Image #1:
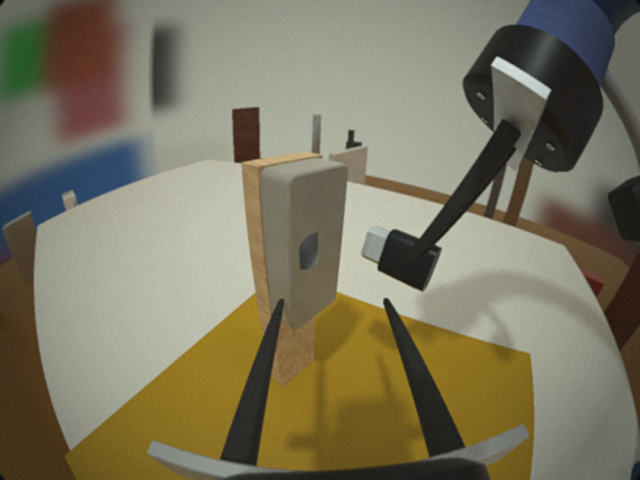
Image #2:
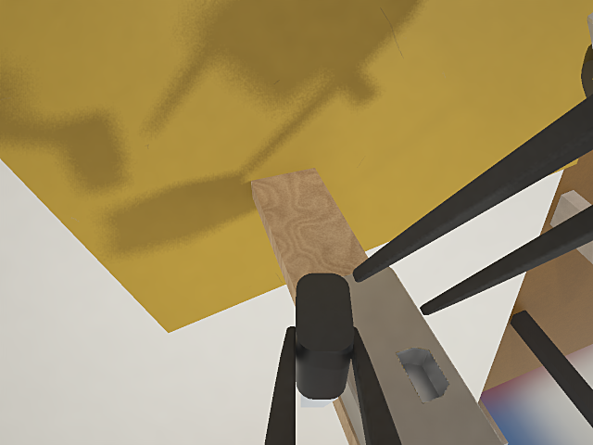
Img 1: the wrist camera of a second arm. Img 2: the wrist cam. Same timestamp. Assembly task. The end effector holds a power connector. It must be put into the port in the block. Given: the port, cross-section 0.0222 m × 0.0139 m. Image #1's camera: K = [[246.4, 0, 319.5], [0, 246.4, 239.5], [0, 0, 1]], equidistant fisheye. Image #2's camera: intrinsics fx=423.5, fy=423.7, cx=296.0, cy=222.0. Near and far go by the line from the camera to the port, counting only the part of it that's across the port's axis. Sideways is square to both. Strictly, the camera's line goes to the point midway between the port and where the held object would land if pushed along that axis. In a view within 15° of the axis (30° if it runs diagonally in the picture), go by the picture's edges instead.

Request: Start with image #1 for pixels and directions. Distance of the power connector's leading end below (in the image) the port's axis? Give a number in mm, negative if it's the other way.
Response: -21.3

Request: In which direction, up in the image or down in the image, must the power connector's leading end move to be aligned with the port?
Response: Down

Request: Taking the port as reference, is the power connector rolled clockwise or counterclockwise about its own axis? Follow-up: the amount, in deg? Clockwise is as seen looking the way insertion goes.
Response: Clockwise, 18°

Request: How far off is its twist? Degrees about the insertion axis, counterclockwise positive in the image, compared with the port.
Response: -18

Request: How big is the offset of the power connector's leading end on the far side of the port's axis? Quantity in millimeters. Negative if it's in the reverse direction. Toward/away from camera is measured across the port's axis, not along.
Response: 39.5

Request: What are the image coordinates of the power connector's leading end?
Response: (368, 241)

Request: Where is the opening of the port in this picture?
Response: (308, 253)

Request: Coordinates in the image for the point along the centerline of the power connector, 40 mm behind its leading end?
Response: (423, 265)

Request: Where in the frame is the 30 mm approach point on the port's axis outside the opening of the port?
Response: (353, 276)

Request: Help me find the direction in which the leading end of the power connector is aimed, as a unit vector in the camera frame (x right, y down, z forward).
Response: [-0.74, -0.36, 0.56]

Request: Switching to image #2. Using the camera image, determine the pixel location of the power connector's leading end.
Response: (318, 378)

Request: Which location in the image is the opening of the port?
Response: (423, 371)

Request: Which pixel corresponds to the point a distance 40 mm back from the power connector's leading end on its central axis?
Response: (323, 320)

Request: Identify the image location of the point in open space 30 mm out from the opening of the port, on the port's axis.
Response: (441, 333)

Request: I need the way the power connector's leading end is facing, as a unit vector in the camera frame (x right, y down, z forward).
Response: [0.00, 0.71, 0.70]

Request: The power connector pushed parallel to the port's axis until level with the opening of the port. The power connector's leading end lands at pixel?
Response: (317, 391)

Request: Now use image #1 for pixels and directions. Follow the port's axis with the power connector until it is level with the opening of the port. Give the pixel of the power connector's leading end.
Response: (354, 235)

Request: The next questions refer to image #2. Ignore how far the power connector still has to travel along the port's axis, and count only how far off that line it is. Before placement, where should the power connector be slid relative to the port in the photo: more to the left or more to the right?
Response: It should be slid more to the right.

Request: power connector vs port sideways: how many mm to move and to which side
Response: 38.0 mm, right
